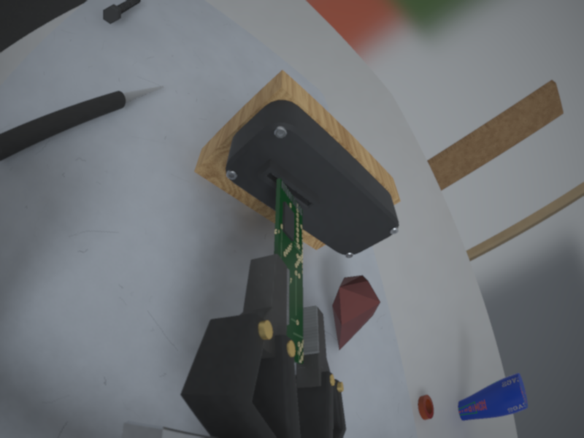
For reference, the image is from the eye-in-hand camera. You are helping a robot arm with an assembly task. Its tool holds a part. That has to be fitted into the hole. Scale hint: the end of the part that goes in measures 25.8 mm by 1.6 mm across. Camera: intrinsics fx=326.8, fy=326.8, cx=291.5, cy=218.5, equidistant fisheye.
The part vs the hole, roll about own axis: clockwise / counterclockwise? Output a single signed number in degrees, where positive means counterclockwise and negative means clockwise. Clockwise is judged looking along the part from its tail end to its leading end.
-23
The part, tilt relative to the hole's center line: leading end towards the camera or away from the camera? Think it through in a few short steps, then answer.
If it were straight, the part would be seen about 44° from end-on
It's seen about 55° from end-on
Its tail end leans 55 - 44 = 11° away from the camera, so its leading end points towards the camera
Answer: Towards
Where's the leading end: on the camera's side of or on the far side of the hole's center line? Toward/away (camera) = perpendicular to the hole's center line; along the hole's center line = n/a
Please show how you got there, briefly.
Leading end at (290, 195), hole at (290, 191)
Gap along the axis ≈ 4.2 mm
Pushed straight in, it lands at (290, 188)
Its miss has a component of 2.7 px towards the camera
Scale that way ≈ 1.62 px/mm
Offset = 2.7 / 1.62 = 1.7 mm
Answer: Camera's side
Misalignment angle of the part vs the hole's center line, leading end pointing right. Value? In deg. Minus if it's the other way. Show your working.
Leading end at (290, 195)
50 mm back along its center line: (289, 306)
If it were straight, that would be at (290, 297)
The difference has a component of 1.7 px left
At about 2.82 px/mm, that's 1.7 / 2.82 = 0.6 mm
Its tail end leans asin(0.6 / 50) = 1° that way, so its leading end points right
Answer: 1
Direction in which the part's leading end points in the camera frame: [0.01, -0.85, 0.52]
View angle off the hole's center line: 43°
